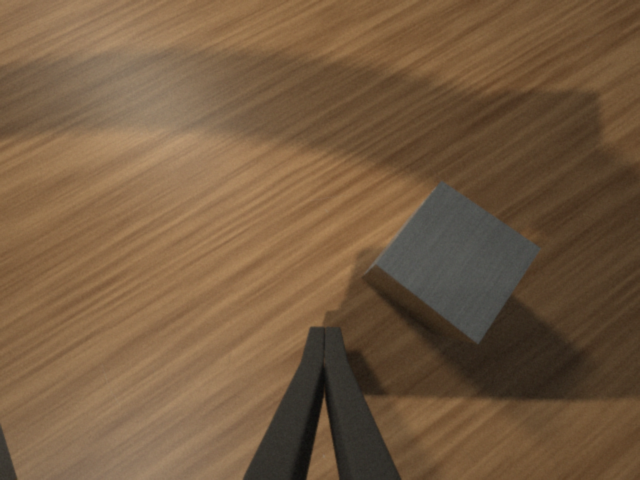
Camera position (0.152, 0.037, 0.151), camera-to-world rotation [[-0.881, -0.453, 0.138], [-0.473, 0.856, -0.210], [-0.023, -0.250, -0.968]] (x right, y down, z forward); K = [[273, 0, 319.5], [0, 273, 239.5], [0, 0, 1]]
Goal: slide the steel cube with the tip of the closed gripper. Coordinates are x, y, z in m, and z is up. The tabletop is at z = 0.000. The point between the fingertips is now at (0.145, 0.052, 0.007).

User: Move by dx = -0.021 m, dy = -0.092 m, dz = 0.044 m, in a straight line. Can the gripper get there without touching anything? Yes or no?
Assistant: No

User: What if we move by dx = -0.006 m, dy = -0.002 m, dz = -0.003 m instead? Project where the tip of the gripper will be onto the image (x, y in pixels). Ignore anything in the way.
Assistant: (338, 345)

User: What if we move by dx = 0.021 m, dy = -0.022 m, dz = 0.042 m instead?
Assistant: (303, 273)

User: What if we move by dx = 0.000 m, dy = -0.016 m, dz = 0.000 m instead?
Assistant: (339, 315)
